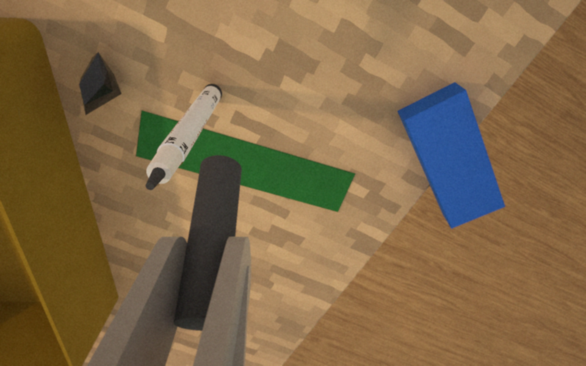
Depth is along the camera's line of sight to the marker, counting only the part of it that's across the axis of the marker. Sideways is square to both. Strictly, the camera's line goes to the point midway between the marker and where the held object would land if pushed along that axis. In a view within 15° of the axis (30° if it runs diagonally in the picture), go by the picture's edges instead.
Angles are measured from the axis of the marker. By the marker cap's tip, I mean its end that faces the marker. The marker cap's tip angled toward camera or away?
toward

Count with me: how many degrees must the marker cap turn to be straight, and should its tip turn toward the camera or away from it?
23 degrees, away from the camera.

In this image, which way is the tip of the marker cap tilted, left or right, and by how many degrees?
Left, 14 degrees

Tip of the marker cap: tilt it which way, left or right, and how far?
14° to the right

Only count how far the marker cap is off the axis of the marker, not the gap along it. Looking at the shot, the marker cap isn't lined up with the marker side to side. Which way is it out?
Right

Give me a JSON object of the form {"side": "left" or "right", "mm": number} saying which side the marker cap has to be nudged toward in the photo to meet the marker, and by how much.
{"side": "left", "mm": 18.1}

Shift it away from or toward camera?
Away

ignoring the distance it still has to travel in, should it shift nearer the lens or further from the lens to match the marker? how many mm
further from the lens, 24.3 mm

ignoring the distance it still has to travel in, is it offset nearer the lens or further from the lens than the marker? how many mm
nearer the lens, 24.3 mm
